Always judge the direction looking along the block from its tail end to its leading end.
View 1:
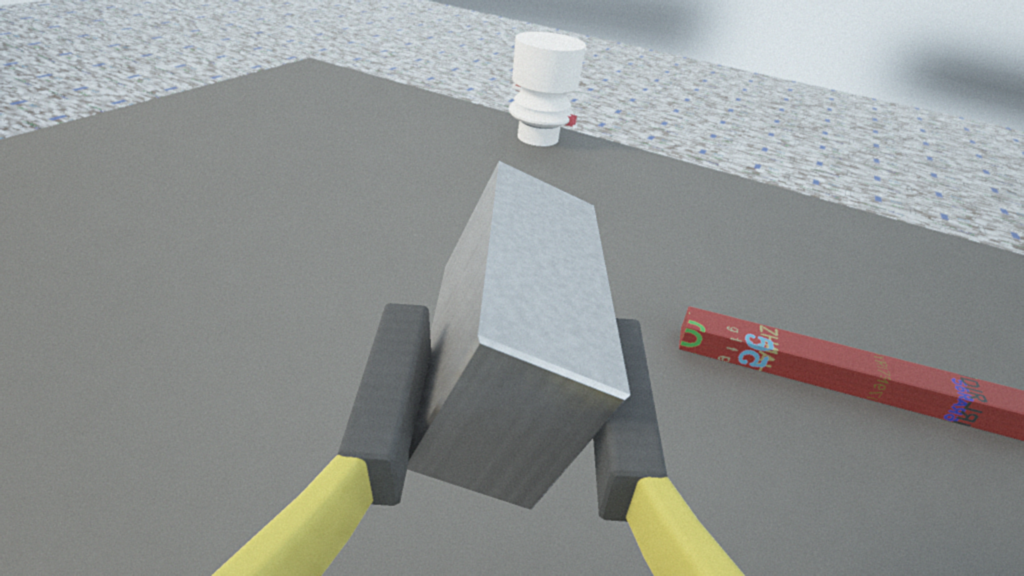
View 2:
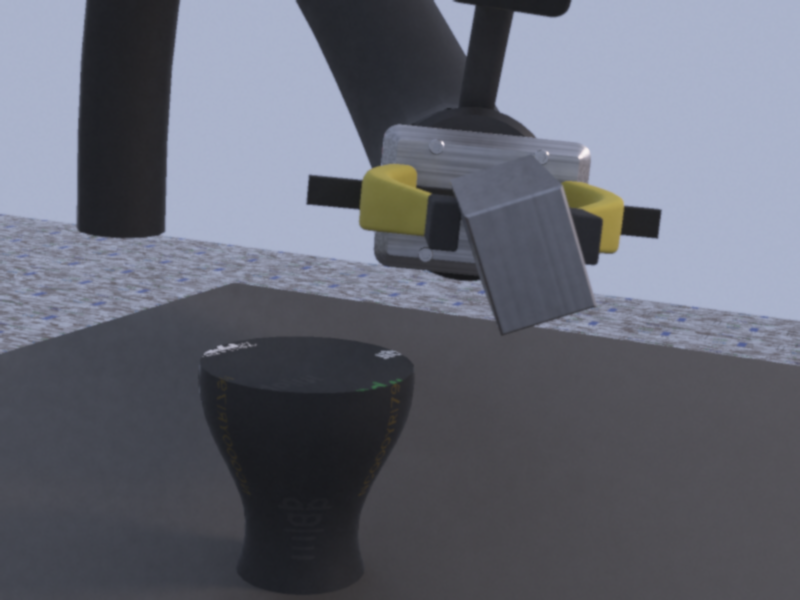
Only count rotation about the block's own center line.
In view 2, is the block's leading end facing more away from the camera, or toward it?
Toward

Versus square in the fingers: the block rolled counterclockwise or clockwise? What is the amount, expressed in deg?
23 deg clockwise
